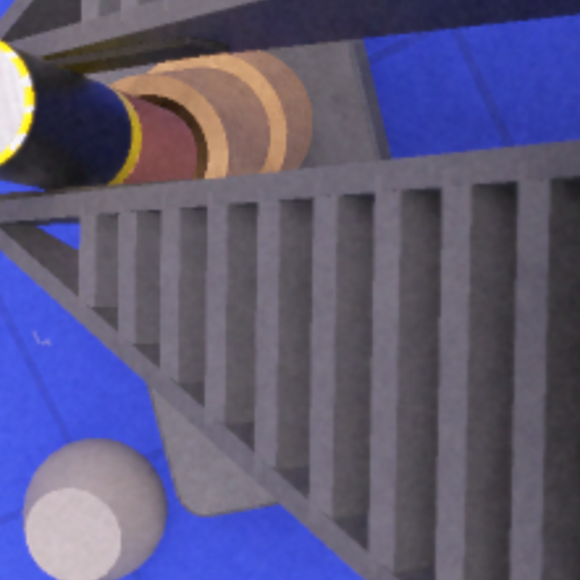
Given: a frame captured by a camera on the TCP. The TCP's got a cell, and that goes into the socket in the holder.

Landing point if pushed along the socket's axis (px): (156, 155)
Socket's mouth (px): (148, 155)
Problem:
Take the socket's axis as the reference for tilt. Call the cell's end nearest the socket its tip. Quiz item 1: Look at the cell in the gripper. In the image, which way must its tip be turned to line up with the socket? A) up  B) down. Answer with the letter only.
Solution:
A
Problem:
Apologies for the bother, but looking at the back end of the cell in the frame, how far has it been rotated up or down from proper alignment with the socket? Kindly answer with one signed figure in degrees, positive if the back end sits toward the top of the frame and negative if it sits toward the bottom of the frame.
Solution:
+10°
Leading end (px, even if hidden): (149, 158)
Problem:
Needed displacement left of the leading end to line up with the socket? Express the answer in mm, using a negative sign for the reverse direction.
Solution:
0.8
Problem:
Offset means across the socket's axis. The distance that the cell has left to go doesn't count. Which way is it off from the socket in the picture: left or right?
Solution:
Right
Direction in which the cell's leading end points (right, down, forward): [0.35, -0.04, 0.94]
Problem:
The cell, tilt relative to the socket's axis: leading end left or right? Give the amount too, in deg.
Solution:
Right, 5°
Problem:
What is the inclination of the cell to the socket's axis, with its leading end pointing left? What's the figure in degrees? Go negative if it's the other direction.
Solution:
-5
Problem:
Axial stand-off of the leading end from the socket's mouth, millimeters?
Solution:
Can't tell exactly from nearly end-on: about 0 to 16 mm. A look from the side would settle it.
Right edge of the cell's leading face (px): (196, 158)
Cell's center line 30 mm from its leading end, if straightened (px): (66, 188)
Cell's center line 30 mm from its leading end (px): (38, 124)
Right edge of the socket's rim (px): (208, 157)
